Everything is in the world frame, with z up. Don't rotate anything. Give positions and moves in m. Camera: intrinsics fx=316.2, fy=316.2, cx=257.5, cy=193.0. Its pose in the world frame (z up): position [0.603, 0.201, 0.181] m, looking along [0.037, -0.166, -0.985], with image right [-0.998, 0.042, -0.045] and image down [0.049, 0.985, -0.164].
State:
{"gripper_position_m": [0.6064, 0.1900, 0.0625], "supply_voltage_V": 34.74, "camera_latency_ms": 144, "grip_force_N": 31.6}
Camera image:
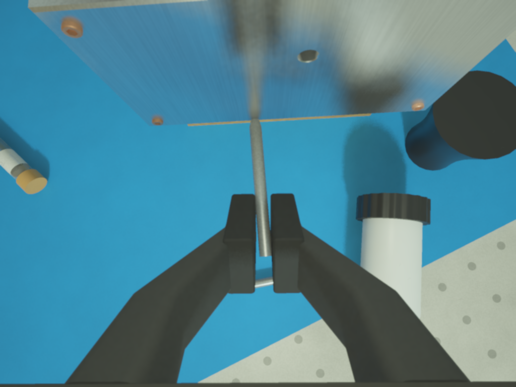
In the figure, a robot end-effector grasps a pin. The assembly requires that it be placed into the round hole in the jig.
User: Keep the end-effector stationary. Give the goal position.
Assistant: [0.6064, 0.1900, 0.0625]
